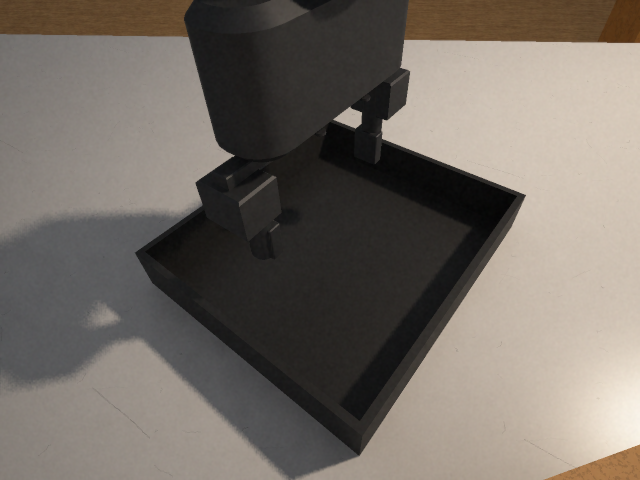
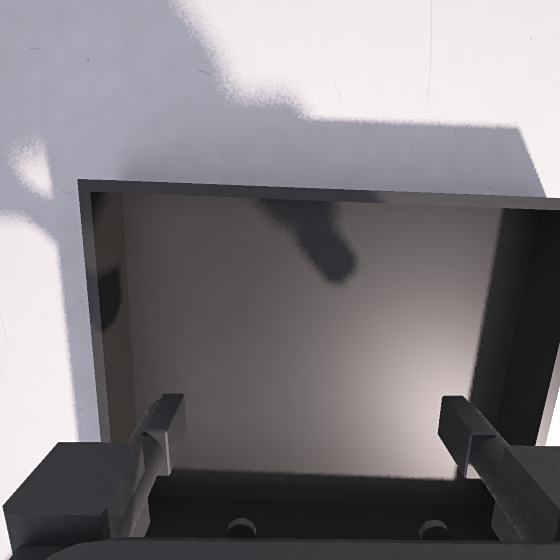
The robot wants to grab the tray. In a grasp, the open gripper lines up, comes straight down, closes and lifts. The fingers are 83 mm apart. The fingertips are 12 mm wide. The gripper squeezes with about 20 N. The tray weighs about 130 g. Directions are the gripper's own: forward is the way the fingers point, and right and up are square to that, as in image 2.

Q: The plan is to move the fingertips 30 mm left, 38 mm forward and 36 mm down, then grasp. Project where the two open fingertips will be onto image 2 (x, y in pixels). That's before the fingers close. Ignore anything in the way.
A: [145, 434] and [329, 435]

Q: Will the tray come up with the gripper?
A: No

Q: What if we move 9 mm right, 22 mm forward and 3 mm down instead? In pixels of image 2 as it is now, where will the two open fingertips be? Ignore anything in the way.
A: [224, 386] and [439, 388]
